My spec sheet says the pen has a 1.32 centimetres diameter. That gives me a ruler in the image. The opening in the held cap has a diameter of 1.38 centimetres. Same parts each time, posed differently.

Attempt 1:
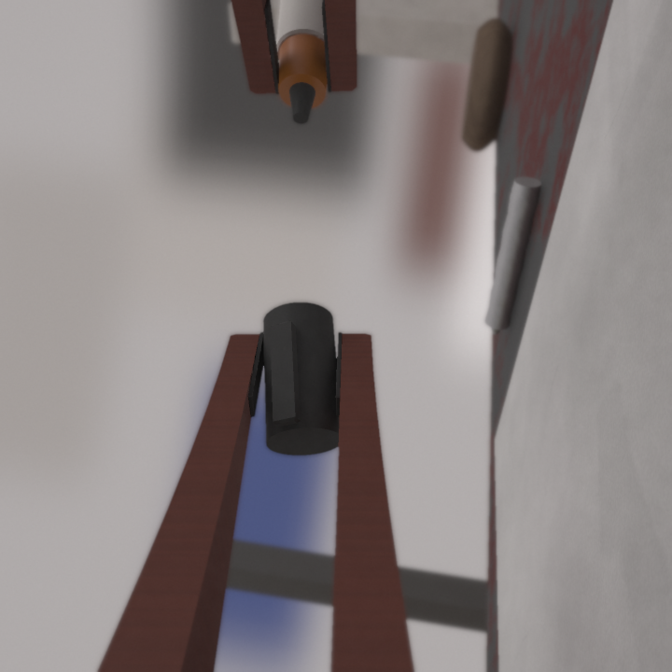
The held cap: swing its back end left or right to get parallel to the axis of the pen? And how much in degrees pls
5° left
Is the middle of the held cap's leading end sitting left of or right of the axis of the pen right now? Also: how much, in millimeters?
2.4 mm right

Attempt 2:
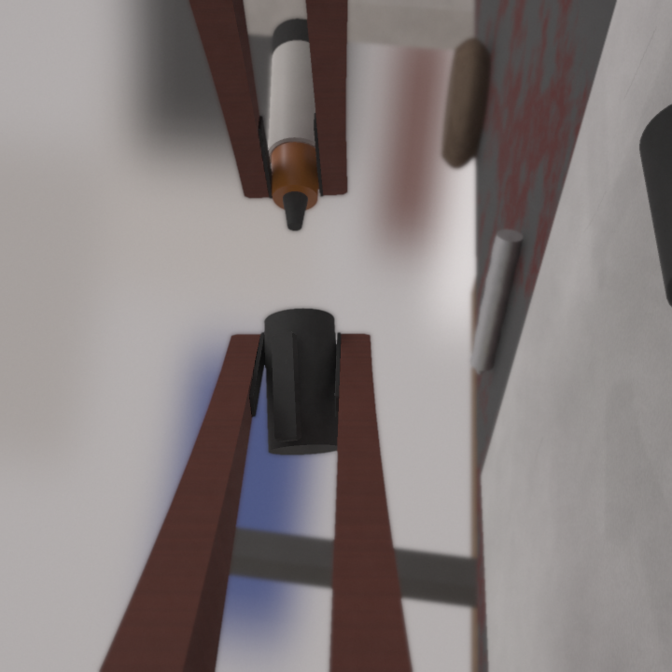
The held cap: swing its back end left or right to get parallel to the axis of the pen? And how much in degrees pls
4° left
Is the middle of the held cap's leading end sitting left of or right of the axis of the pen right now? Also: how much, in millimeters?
1.6 mm right

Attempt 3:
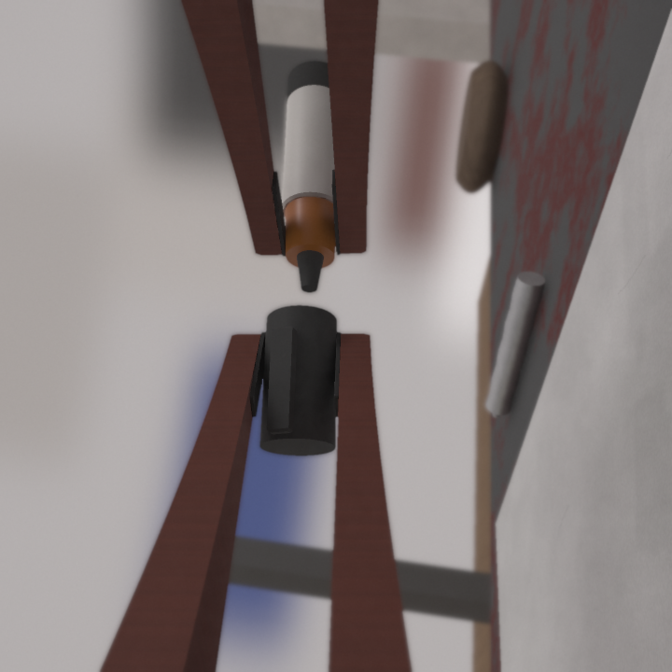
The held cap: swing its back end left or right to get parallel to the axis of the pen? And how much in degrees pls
0°
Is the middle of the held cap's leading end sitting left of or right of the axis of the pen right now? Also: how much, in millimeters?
1.5 mm left

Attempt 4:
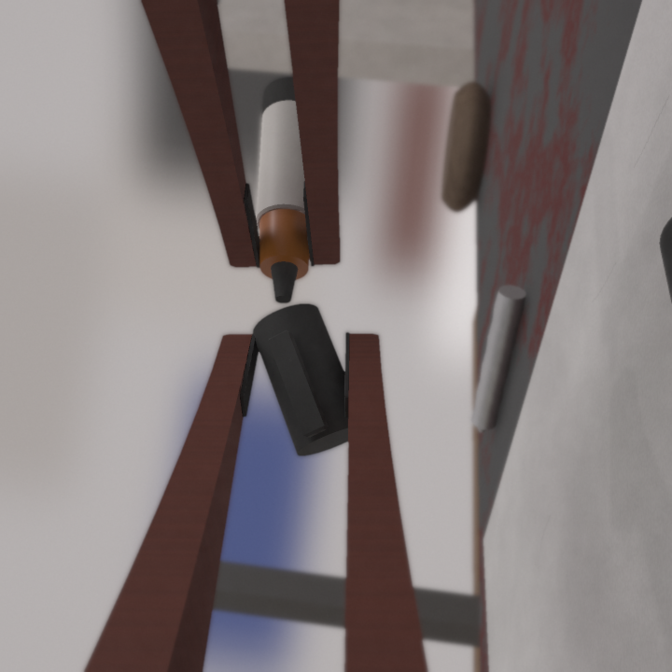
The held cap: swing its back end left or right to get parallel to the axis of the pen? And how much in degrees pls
21° left
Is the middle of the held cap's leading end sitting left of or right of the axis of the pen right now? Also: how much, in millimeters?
0.7 mm right

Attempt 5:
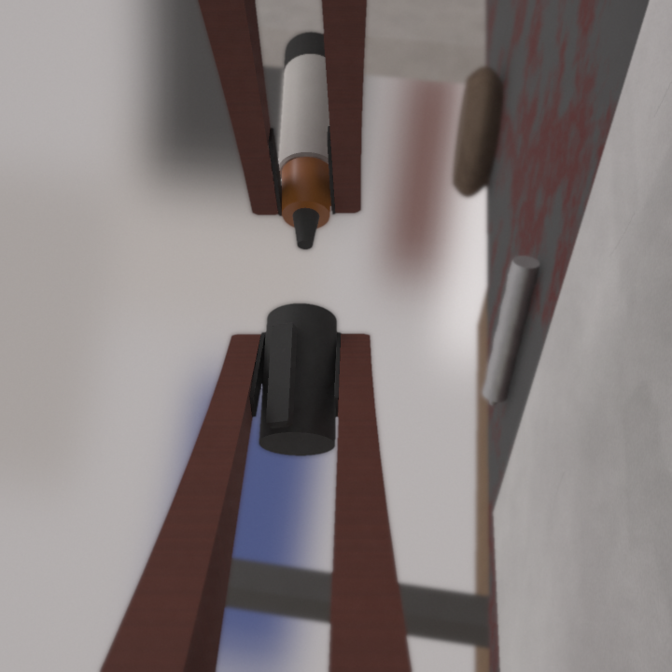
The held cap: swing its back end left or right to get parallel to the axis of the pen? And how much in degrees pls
0°
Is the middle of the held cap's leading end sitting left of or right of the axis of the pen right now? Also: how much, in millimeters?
0.0 mm

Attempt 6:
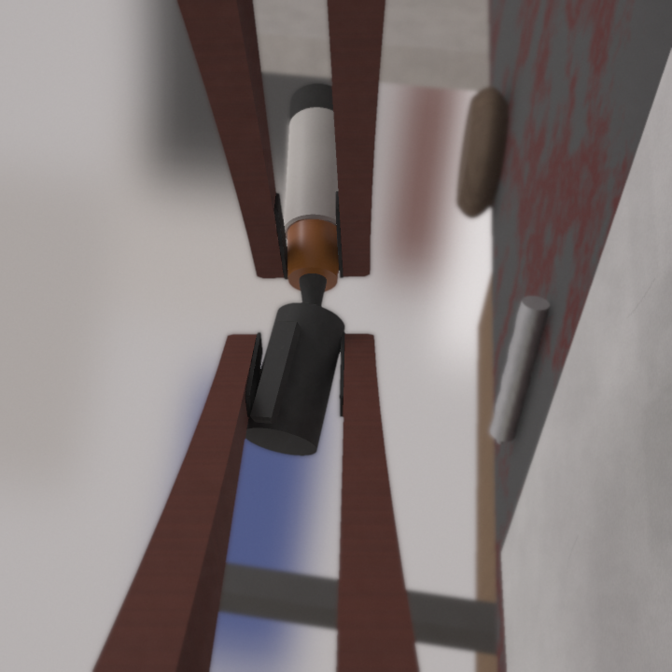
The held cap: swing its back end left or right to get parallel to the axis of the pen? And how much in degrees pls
11° right
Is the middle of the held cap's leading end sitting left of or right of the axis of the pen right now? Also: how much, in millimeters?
0.1 mm left
